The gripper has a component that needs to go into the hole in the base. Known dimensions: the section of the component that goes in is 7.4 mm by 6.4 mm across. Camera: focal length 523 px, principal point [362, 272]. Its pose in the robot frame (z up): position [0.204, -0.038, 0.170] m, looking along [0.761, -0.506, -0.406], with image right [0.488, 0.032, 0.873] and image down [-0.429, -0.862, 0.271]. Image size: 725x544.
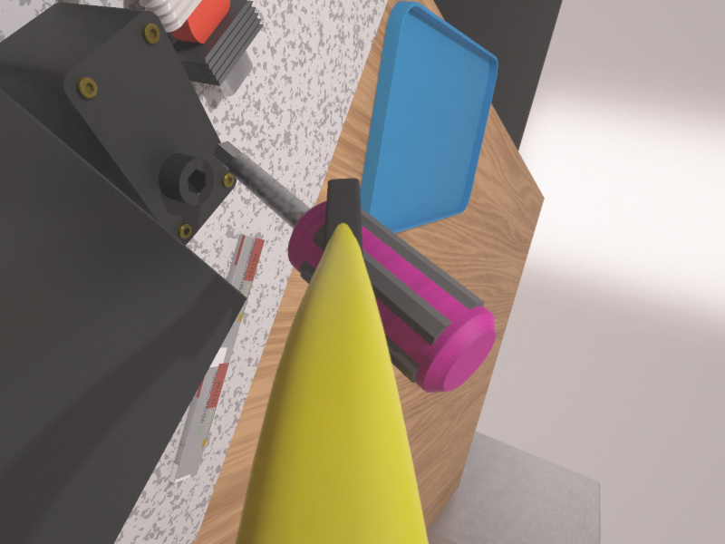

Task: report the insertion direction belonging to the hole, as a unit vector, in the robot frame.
[0.00, 0.00, -1.00]
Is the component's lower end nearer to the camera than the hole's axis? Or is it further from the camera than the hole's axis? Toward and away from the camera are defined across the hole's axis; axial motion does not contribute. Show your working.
Tip at [222, 150], hole at [197, 182]
Gap along the axis ≈ 5.6 mm
Pushed straight in, it lands at [209, 147]
Its miss has a component of 5.0 px further from the camera
Scale that way ≈ 2.24 px/mm
Offset = 5.0 / 2.24 = 2.2 mm
=> Further
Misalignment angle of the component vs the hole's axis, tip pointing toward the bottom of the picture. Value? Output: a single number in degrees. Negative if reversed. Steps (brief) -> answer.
Tip at [222, 150]
50 mm back along its center line: [318, 232]
If it were straight, that would be at [359, 182]
The difference has a component of 58.0 px toward the bottom of the picture
At about 3.66 px/mm, that's 58.0 / 3.66 = 15.8 mm
Its rear end leans asin(15.8 / 50) = 18° that way, so its tip points toward the top of the picture
=> -18
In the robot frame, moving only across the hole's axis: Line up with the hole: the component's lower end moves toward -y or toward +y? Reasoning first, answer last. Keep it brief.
Move toward the bottom of the picture ≈ 11.6 mm, along [-0.44, -0.90, 0.00]
Move further from the camera ≈ -2.2 mm, along [0.90, -0.44, 0.00]
y: 11.6 × -0.9 + -2.2 × -0.44 = -9.5 mm
=> -y
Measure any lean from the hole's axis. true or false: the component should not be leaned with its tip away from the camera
true
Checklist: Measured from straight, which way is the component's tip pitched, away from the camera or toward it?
The tip is pitched 12° away from the camera.
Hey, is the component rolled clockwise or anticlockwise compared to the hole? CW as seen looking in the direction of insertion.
Clockwise
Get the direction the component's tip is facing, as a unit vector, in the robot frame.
[0.31, 0.20, -0.93]
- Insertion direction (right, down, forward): [-0.87, -0.27, 0.41]
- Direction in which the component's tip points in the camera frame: [-0.65, -0.56, 0.51]
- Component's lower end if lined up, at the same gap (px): [210, 185]
